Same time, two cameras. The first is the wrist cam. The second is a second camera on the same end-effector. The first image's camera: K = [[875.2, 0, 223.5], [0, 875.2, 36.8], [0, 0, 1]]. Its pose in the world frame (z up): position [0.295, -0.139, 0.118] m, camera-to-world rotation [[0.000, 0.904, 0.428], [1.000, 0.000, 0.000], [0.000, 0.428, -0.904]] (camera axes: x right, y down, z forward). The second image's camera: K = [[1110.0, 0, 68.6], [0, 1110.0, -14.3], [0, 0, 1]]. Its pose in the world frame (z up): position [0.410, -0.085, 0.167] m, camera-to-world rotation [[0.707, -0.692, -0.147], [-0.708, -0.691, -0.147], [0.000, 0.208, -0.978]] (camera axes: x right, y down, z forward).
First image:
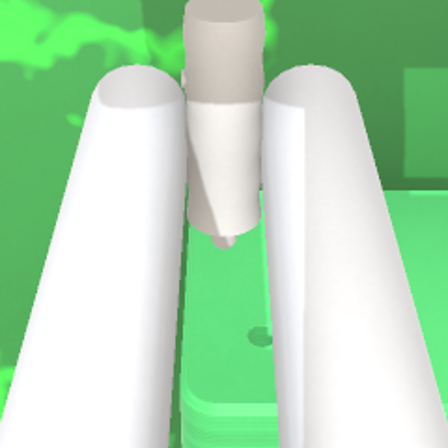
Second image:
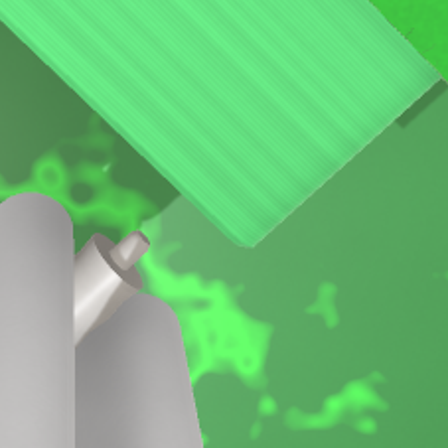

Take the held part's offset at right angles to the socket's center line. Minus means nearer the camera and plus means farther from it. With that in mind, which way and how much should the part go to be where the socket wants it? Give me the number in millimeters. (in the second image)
-6.4 mm
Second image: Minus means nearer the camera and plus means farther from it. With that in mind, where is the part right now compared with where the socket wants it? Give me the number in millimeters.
+6.4 mm
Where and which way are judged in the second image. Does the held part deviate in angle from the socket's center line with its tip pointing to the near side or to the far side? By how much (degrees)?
0°
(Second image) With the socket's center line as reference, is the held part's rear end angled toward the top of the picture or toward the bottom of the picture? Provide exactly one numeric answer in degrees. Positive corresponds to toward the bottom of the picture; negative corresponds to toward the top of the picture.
0
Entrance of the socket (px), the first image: (261, 335)
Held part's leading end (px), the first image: (224, 243)
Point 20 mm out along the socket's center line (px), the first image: (264, 215)
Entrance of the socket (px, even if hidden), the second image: (182, 169)
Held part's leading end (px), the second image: (143, 237)
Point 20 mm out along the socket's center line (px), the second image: (76, 267)
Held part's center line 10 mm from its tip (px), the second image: (93, 283)
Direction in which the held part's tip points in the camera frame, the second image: [0.71, -0.69, -0.15]
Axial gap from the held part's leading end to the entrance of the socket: 11.8 mm
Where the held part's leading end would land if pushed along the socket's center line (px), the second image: (204, 181)
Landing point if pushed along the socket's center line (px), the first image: (224, 310)
